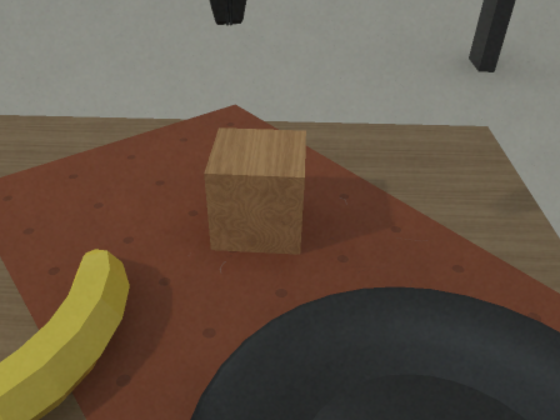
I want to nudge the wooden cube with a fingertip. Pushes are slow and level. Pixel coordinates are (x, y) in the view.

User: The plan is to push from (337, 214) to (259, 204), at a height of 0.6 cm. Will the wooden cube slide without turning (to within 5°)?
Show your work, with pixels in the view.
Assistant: In the view, it goes mostly left.
The center of mass is at (258, 190). Projected to the push's height, it's at (259, 219).
The push's line passes above the center of mass.
Pushing left, above the center of mass, turns it counterclockwise.
Answer: No
